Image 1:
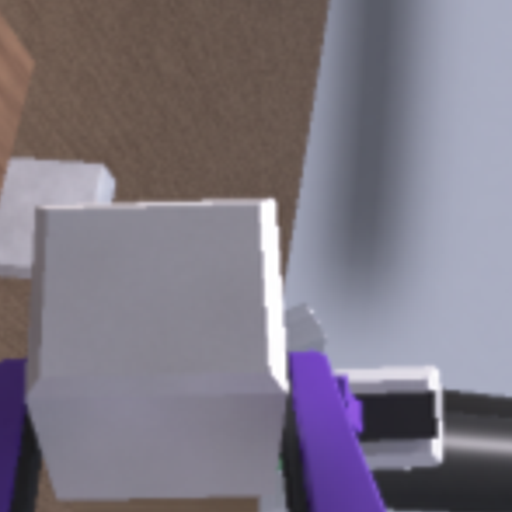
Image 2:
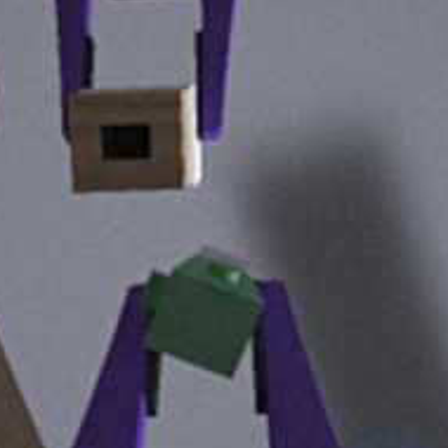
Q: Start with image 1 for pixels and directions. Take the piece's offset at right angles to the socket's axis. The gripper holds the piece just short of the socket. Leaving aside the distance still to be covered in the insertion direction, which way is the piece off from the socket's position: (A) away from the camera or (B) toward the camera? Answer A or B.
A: A

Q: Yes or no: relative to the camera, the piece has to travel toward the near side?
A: Yes

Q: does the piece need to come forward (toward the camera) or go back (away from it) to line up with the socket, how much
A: forward, 28.2 mm

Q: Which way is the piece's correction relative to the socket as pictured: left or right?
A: Left

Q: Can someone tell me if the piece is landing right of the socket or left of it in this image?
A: It's landing right of it.
